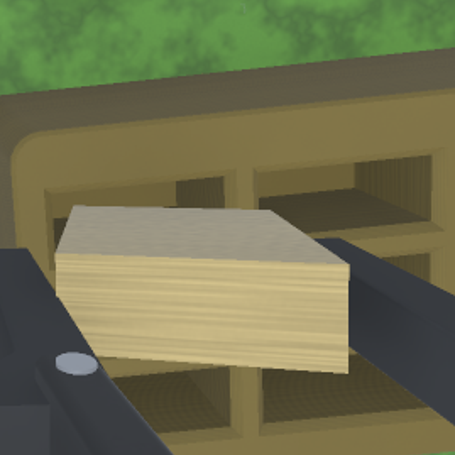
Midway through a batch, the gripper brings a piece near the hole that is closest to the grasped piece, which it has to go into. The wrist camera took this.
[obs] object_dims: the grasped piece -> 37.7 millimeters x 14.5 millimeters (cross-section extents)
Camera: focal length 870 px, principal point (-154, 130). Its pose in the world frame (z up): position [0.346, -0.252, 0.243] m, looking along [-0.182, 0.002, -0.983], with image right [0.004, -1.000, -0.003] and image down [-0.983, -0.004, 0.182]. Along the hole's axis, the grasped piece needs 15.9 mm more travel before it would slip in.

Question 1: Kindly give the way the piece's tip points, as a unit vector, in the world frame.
[-0.14, -0.29, -0.95]
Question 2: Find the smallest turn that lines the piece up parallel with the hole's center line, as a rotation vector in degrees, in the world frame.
[17, -8, 0]
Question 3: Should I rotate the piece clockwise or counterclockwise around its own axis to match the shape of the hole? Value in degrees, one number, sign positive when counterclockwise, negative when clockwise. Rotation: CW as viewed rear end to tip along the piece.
4
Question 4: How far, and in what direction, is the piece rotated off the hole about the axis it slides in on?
4 degrees clockwise
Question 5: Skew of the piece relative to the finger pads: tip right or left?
right
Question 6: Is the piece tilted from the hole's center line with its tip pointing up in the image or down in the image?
down
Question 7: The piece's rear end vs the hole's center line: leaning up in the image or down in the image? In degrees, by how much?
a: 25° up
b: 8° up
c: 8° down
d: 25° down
b
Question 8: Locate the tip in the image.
(168, 243)
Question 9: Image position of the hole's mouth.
(141, 220)
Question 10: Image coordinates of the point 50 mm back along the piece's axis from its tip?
(189, 295)
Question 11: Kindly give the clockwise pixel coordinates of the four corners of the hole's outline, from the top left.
(53, 196), (227, 178), (229, 244), (57, 261)
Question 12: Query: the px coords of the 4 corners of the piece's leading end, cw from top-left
(73, 205), (270, 209), (270, 283), (73, 274)
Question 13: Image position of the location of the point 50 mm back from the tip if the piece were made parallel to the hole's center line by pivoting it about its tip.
(291, 347)
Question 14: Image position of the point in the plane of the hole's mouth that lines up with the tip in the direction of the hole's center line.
(142, 221)
